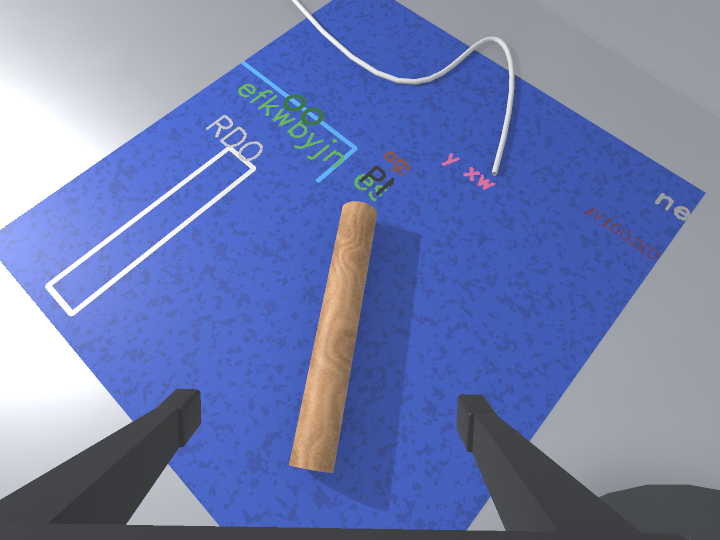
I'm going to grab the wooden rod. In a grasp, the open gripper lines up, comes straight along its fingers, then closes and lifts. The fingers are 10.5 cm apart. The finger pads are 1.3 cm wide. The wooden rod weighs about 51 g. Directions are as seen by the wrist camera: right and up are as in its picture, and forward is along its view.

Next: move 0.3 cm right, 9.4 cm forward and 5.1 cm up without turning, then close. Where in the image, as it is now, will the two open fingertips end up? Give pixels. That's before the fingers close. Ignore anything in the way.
(261, 279) and (427, 282)

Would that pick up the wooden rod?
No
